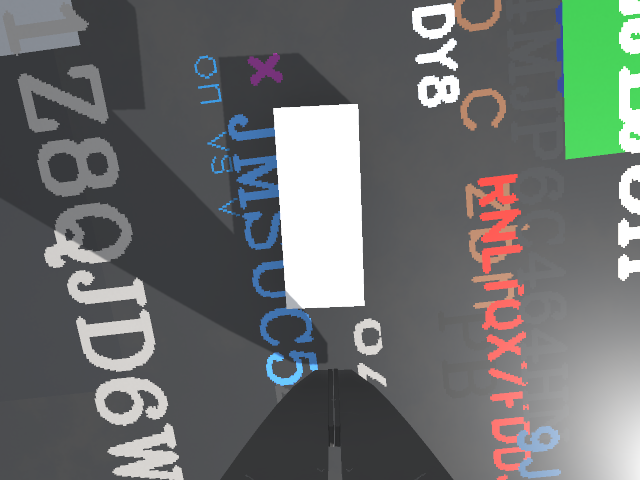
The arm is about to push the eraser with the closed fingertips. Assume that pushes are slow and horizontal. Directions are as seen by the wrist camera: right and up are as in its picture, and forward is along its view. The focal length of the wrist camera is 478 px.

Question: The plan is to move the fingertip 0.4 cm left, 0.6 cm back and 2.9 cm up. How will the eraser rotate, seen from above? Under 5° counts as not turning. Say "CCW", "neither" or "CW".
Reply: neither
